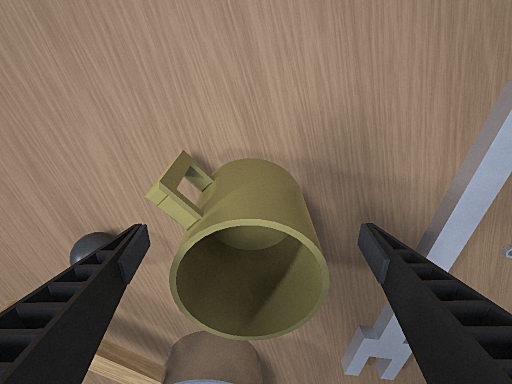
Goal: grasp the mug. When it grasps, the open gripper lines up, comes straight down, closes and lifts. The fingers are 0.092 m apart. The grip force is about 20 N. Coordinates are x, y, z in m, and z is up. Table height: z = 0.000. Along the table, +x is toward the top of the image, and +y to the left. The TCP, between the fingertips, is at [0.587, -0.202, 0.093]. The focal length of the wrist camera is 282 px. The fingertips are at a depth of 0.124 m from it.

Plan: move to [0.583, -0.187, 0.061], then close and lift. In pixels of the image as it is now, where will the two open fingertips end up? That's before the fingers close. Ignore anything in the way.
[142, 206] and [310, 206]

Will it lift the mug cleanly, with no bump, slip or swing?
Yes
